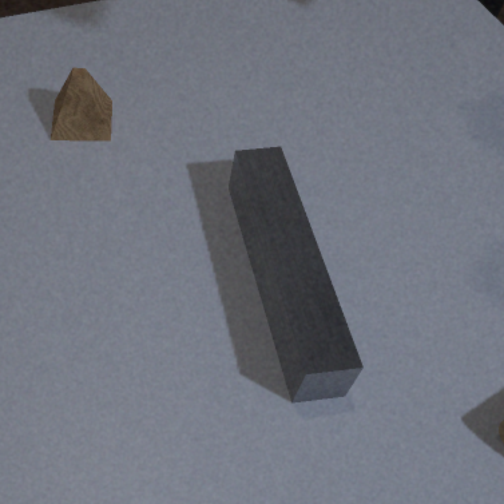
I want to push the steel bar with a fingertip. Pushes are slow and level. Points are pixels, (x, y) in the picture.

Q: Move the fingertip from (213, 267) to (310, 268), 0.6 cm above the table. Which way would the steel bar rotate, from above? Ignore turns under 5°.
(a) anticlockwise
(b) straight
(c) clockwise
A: c
